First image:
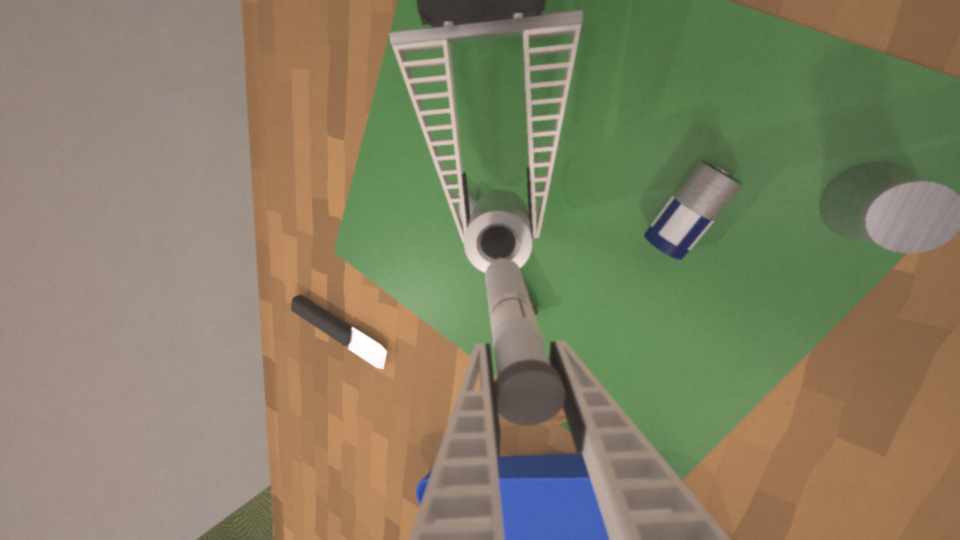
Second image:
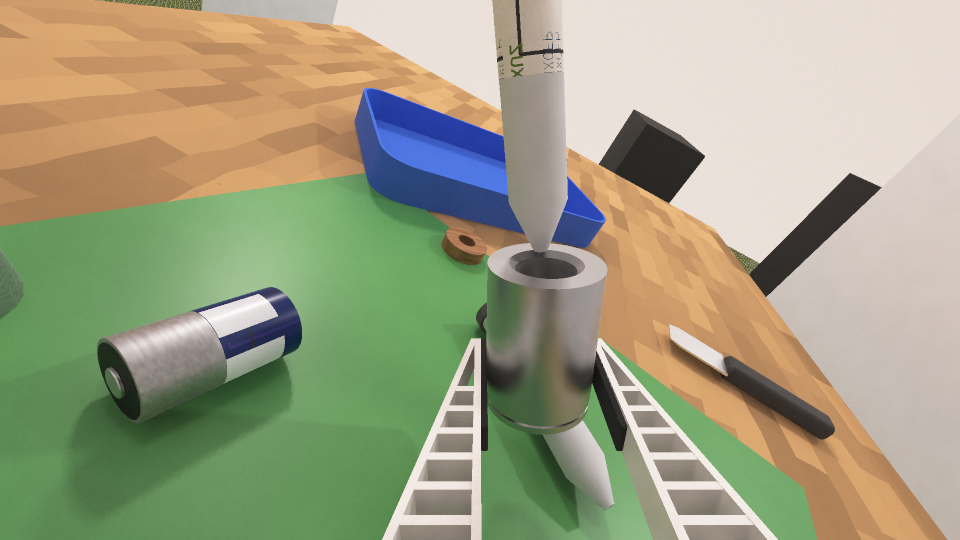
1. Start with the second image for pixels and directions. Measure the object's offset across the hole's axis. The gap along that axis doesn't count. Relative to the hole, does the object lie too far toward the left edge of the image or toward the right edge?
It lies too far toward the left edge.
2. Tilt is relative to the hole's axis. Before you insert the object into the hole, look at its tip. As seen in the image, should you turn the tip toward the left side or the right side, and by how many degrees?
The left side, 7 degrees
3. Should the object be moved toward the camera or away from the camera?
toward the camera
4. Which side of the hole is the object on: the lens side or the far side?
the far side
